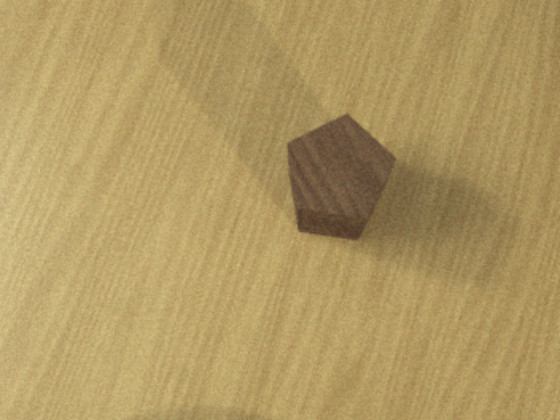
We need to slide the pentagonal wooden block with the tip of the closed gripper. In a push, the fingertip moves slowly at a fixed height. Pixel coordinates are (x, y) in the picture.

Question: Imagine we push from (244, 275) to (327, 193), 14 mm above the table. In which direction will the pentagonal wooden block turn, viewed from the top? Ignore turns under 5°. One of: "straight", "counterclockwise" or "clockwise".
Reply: straight
